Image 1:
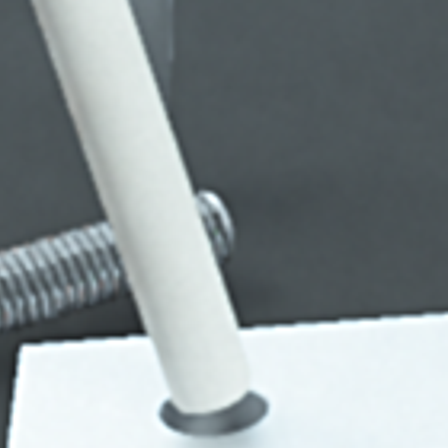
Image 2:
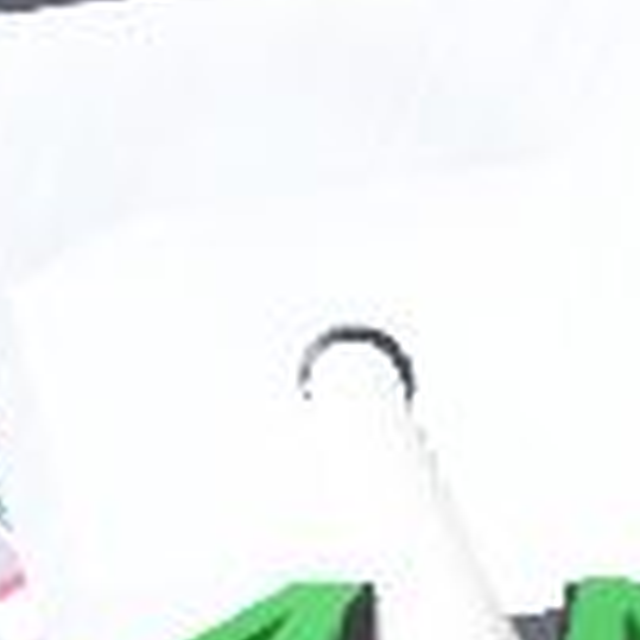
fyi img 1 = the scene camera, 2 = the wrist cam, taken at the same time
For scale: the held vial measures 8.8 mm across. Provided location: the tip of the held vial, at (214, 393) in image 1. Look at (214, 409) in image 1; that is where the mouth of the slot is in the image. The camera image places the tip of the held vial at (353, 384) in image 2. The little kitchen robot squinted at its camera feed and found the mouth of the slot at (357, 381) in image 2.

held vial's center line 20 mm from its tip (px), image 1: (157, 227)
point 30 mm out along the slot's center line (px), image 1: (196, 149)
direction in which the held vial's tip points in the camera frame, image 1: [0.24, 0.92, 0.32]
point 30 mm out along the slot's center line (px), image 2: (302, 462)
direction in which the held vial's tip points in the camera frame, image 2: [-0.24, -0.34, 0.91]
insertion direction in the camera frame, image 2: [0.00, -0.35, 0.94]
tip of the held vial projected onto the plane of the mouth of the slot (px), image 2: (356, 379)
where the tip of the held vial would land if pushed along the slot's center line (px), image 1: (215, 409)
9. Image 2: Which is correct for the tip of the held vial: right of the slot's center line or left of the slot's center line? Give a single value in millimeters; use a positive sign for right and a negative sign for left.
-0.1
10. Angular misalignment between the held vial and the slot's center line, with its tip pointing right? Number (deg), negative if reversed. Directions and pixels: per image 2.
-14
